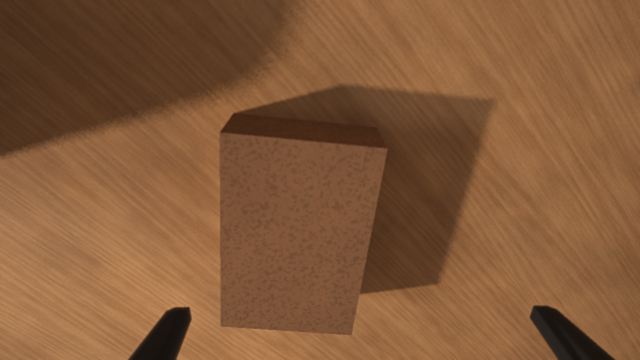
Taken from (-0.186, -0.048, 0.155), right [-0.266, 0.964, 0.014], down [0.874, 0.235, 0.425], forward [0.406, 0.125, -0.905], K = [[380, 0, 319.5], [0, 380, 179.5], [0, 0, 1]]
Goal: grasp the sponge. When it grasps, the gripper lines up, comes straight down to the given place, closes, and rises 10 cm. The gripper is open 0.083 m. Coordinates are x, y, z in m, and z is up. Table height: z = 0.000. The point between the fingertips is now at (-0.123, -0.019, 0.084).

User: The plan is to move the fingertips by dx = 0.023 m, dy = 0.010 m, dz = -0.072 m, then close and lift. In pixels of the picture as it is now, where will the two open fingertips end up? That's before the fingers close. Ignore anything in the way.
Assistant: (255, 234) and (441, 234)

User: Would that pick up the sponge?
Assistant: No
